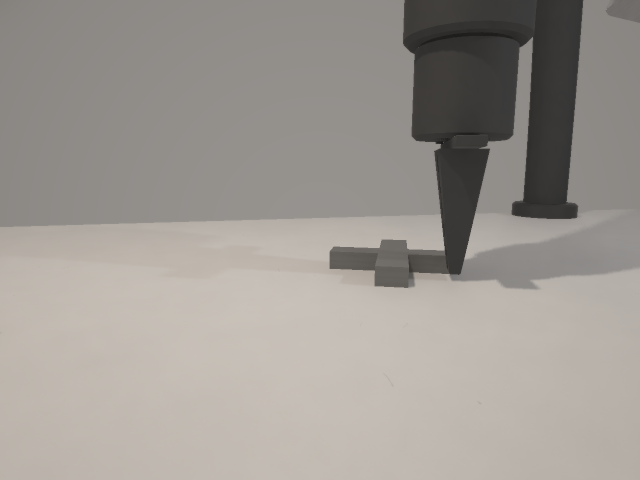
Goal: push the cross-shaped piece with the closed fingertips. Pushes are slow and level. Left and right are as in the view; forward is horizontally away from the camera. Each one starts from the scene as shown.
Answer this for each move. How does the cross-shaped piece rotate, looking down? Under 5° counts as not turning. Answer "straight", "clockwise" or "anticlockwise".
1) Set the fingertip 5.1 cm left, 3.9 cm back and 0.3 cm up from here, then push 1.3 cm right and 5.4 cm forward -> straight
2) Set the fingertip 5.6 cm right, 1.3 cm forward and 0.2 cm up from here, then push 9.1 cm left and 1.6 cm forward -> straight
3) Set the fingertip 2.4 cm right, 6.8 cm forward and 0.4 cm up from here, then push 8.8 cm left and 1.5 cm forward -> anticlockwise
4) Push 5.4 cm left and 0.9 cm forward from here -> clockwise
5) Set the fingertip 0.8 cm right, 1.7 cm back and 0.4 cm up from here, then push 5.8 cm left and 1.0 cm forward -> clockwise
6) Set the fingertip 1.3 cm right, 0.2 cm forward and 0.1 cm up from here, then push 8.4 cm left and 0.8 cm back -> clockwise
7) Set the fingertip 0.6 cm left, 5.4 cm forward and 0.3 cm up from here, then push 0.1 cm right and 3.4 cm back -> clockwise
